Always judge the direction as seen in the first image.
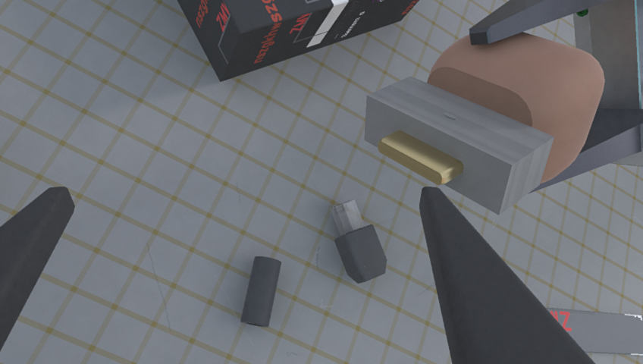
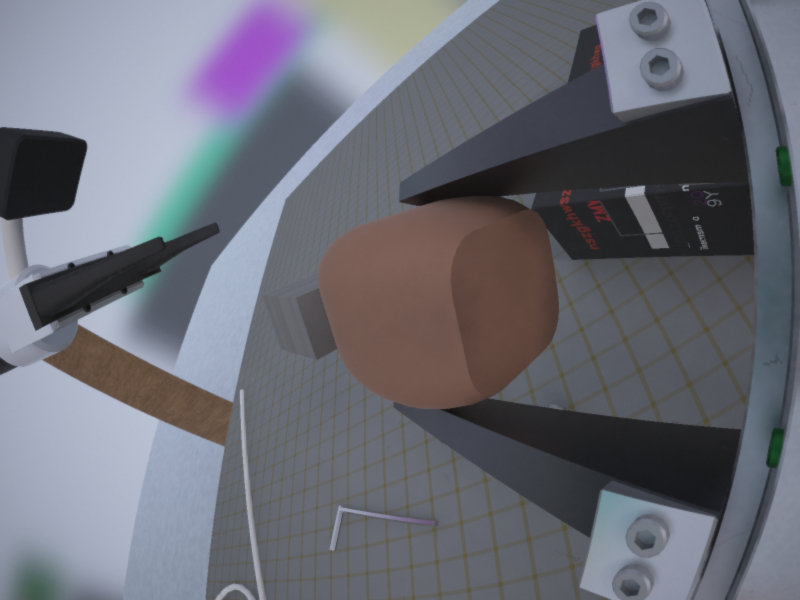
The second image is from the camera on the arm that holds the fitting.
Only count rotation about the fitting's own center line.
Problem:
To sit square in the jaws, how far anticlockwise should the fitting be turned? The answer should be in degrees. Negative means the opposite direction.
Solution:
22

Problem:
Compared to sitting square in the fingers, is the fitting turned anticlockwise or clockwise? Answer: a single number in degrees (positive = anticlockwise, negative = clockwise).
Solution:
-22
